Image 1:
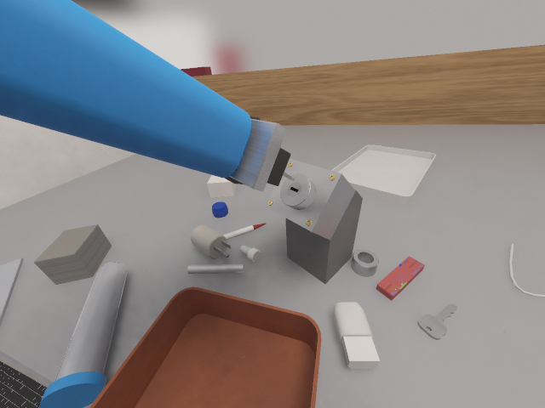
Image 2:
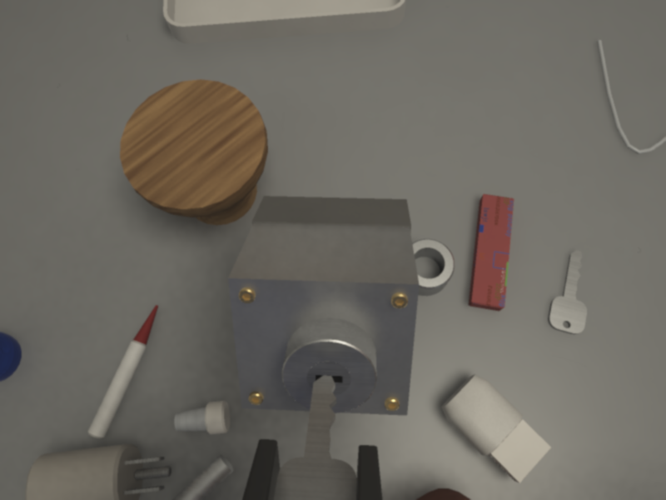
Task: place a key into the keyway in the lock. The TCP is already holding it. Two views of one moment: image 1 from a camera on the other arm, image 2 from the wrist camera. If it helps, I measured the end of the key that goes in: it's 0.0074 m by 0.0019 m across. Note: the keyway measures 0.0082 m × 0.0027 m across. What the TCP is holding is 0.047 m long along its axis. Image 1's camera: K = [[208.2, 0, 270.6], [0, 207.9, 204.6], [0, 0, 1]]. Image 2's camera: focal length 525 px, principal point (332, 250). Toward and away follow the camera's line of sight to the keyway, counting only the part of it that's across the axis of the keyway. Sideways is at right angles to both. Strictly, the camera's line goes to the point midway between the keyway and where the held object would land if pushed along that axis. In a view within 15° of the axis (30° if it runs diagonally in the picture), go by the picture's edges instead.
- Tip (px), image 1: (293, 180)
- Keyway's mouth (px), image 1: (294, 189)
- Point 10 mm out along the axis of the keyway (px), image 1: (288, 185)
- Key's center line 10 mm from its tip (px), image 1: (287, 175)
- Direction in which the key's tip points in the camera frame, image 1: [0.60, 0.25, 0.76]
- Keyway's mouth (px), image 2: (328, 378)
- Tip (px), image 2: (327, 378)
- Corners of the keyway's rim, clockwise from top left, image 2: (315, 374), (342, 375), (342, 382), (315, 381)
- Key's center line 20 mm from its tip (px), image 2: (321, 434)
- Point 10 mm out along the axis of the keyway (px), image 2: (326, 402)
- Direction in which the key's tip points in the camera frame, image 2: [0.06, -0.50, 0.86]
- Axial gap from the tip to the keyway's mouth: 6.5 mm
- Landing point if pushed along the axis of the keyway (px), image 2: (328, 363)
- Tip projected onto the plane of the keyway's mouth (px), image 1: (297, 183)
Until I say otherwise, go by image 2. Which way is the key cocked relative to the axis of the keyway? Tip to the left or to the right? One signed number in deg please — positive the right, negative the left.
0
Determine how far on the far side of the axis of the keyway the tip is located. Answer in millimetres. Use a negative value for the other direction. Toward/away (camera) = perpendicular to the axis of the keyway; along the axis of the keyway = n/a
-6.0
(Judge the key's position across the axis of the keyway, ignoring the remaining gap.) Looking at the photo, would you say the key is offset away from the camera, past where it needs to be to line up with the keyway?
No
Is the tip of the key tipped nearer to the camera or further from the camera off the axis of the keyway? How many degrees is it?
Nearer, 2°
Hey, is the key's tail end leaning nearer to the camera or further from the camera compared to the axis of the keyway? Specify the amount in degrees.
Further, 2°
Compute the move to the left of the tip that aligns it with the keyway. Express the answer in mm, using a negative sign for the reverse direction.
-0.5
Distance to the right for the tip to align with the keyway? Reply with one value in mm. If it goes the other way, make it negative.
0.5
